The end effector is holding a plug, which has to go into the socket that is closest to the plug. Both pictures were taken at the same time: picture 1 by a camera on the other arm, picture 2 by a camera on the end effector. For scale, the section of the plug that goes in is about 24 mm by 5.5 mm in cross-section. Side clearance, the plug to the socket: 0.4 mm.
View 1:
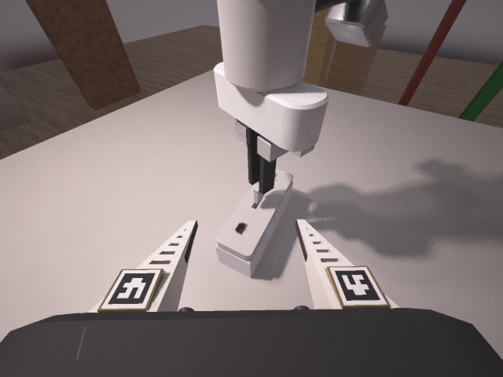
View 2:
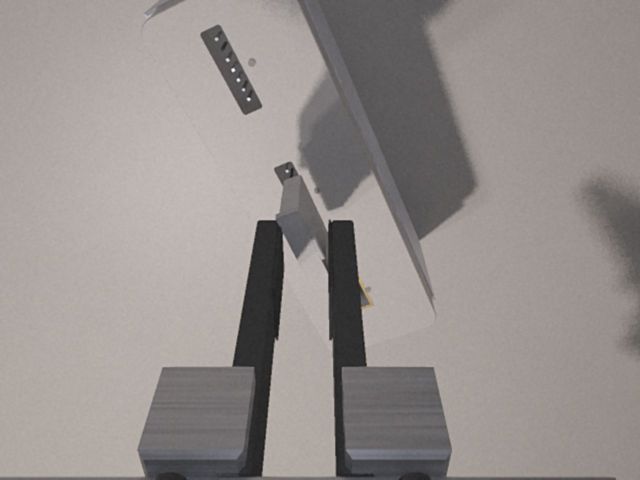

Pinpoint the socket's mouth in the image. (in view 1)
(258, 200)

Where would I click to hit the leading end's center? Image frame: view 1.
(260, 196)

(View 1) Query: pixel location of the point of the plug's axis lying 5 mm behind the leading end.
(260, 193)

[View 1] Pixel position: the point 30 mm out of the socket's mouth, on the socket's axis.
(258, 183)

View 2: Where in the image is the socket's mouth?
(299, 197)

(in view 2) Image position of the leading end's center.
(308, 211)

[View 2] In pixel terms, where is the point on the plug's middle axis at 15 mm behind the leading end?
(306, 239)

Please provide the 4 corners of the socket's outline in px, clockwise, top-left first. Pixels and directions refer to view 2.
(272, 168), (291, 160), (324, 224), (307, 231)

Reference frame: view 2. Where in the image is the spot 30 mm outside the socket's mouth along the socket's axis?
(296, 253)

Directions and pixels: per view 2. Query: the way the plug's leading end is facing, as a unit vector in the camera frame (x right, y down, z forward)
[0.01, -0.55, 0.83]

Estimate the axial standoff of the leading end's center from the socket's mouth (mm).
10.2

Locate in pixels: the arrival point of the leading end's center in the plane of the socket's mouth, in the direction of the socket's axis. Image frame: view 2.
(308, 194)

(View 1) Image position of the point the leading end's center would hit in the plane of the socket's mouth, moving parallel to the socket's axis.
(260, 201)

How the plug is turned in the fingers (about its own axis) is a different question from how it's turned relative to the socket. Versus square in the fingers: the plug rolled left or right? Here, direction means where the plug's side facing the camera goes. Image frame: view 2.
Left

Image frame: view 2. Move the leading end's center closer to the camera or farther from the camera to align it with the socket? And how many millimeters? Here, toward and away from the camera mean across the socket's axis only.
1.3 mm farther

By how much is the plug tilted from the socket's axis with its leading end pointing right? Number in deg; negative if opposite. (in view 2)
0.9

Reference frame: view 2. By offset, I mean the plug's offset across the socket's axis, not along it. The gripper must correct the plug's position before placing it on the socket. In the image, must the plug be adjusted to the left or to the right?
To the left

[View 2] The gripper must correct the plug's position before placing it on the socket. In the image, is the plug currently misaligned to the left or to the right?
To the right

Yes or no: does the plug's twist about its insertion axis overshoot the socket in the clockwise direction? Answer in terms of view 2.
Yes
